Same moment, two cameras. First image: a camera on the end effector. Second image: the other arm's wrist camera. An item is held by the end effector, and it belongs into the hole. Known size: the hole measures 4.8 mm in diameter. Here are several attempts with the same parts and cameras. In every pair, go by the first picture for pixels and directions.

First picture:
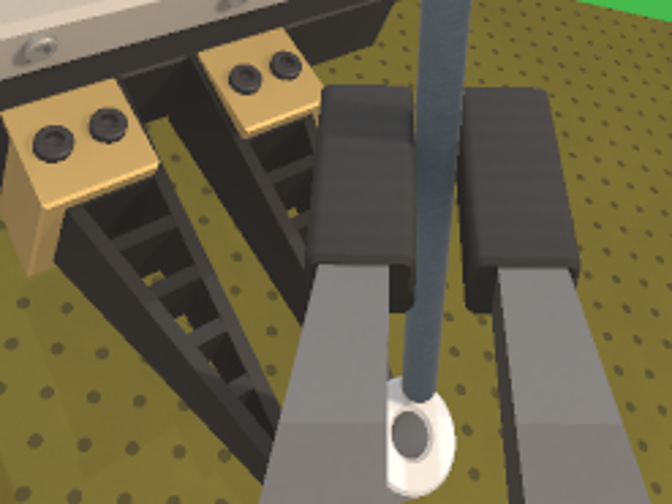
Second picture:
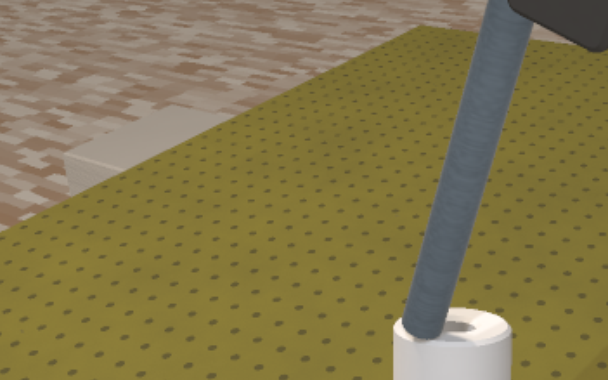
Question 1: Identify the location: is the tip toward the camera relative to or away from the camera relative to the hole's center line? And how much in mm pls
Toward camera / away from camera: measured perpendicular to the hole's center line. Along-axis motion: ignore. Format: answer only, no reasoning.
Away, 2.5 mm

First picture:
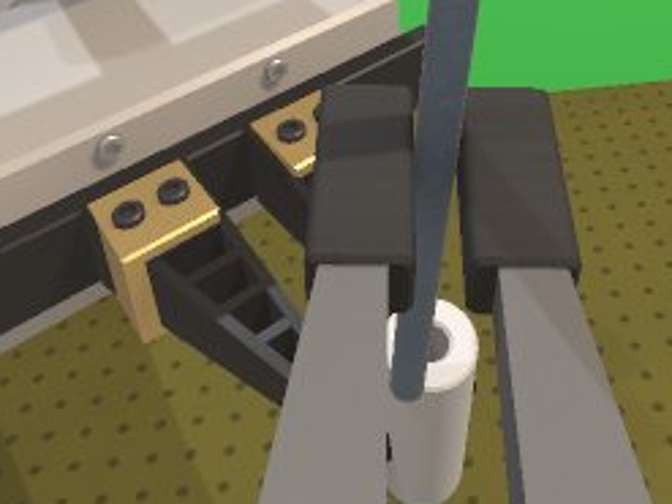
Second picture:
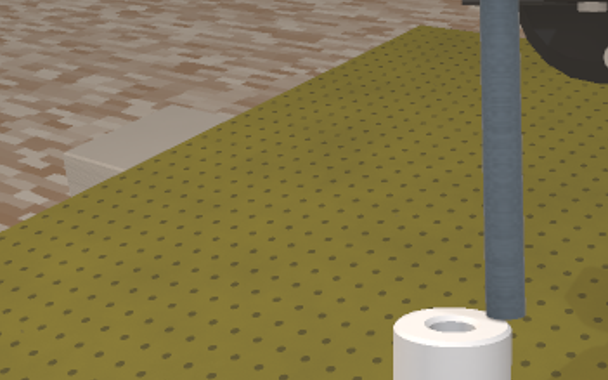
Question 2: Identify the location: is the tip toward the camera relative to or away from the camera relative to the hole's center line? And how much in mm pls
Toward, 5.7 mm

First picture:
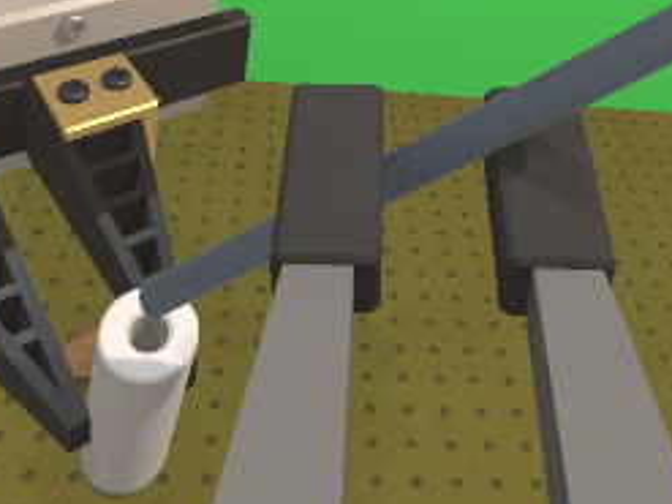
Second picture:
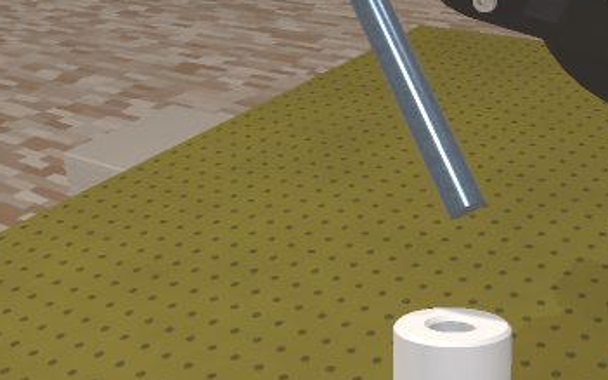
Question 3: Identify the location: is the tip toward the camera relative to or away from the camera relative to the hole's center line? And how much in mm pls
Toward, 2.3 mm
